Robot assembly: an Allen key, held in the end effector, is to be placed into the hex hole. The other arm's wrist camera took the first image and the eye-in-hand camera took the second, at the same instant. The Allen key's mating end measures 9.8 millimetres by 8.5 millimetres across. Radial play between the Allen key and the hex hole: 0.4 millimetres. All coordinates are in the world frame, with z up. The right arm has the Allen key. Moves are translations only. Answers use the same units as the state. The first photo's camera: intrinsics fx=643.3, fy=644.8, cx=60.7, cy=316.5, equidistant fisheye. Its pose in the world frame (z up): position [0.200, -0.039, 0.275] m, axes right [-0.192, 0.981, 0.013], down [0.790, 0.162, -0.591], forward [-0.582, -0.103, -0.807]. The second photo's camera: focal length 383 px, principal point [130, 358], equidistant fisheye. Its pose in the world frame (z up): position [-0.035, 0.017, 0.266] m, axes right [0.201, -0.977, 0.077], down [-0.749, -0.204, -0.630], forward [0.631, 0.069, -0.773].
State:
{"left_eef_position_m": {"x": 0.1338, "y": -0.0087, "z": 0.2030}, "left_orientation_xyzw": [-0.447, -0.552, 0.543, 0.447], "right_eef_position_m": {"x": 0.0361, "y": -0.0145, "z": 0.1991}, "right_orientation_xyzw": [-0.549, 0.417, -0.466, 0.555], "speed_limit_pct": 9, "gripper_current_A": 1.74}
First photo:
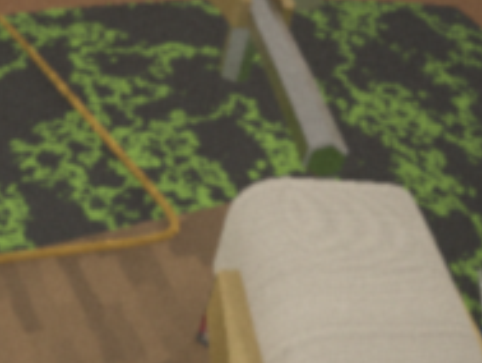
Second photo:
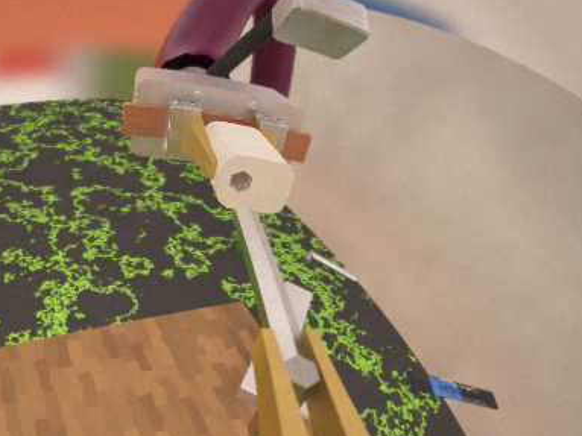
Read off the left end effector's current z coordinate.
0.2030
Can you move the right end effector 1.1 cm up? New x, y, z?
{"x": 0.0361, "y": -0.0145, "z": 0.2101}
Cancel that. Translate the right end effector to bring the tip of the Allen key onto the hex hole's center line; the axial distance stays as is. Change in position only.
{"x": 0.0007, "y": -0.0034, "z": 0.0036}
